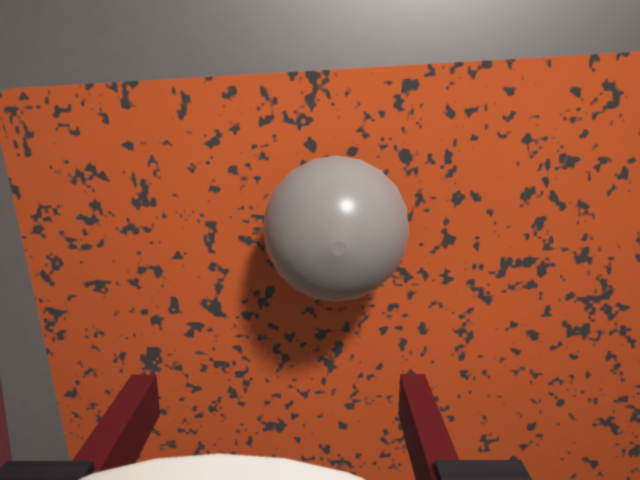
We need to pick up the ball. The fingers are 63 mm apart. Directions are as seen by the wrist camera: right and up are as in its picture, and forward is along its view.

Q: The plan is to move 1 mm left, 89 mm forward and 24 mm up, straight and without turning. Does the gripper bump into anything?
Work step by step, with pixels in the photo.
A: Path of the gripper's tip: (279, 392) to (294, 277)
Height above the table: 122 mm to 30 mm
After 71 mm, a finger hits the ball at (371, 281).
Answer: Yes
